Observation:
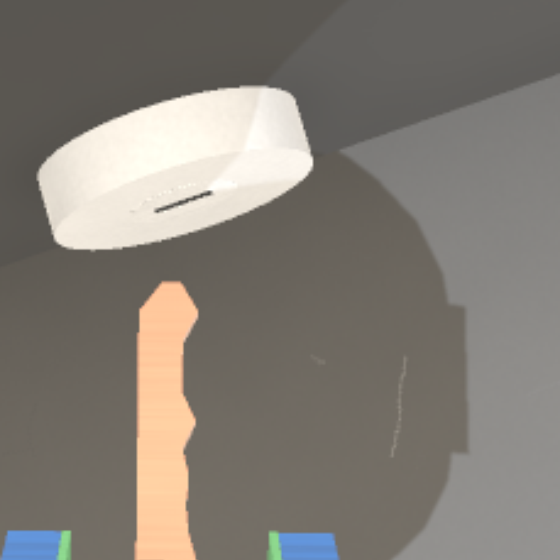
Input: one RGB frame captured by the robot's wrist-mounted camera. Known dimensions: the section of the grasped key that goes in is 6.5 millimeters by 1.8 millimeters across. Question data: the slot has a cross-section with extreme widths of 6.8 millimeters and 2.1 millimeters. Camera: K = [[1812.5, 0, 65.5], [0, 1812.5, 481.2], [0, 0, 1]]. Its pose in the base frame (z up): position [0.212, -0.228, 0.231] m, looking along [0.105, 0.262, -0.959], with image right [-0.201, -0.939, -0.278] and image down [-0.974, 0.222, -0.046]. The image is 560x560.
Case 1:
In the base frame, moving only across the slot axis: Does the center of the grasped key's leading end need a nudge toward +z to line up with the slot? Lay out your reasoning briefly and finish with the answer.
Move to the right ≈ 3.7 mm, along [0.07, -0.98, -0.16]
Move further from the camera ≈ 16.3 mm, along [-0.01, 0.16, -0.99]
z: 3.7 × -0.16 + 16.3 × -0.99 = -16.7 mm
So: No
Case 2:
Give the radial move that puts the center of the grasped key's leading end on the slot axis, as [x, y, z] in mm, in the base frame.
[0.1, -1.0, -16.6]
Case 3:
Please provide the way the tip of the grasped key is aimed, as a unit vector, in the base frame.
[0.97, -0.17, -0.19]
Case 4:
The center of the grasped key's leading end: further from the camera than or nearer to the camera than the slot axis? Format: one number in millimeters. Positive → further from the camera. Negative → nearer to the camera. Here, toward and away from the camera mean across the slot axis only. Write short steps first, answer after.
Tip at (171, 285), slot at (183, 201)
Gap along the axis ≈ 12.2 mm
Pushed straight in, it lands at (139, 173)
Its miss has a component of 40.1 px nearer to the camera
Scale that way ≈ 2.47 px/mm
Offset = 40.1 / 2.47 = 16.2 mm
So: -16.2
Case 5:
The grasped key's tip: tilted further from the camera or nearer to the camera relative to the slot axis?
Further
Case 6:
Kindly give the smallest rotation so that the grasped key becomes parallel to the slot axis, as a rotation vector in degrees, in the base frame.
[1, -11, 14]
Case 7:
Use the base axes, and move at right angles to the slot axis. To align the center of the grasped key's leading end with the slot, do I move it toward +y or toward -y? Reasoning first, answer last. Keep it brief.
Move to the right ≈ 3.7 mm, along [0.07, -0.98, -0.16]
Move further from the camera ≈ 16.3 mm, along [-0.01, 0.16, -0.99]
y: 3.7 × -0.98 + 16.3 × 0.16 = -1.0 mm
So: -y
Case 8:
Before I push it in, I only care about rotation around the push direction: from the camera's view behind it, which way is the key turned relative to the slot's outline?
Clockwise
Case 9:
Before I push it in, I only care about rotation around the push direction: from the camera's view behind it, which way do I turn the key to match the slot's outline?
Counterclockwise
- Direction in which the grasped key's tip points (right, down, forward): [0.02, -0.97, 0.23]
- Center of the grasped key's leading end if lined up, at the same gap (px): (213, 305)
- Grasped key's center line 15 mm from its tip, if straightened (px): (211, 427)
